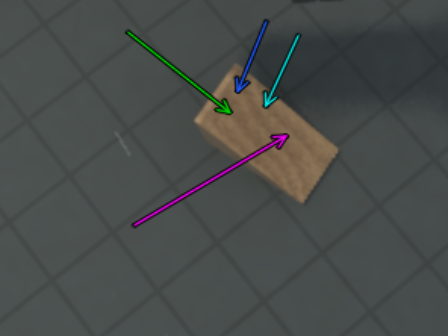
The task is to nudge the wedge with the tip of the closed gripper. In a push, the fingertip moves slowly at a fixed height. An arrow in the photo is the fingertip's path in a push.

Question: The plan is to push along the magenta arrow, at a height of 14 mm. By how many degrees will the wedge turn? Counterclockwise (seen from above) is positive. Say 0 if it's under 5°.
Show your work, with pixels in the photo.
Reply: The push goes from (134, 225) to (285, 136).
In the photo, it goes mostly right.
The center of mass is at (257, 130).
The push's line passes below the center of mass.
Pushing right, below the center of mass, turns it counterclockwise.
Answer: 37
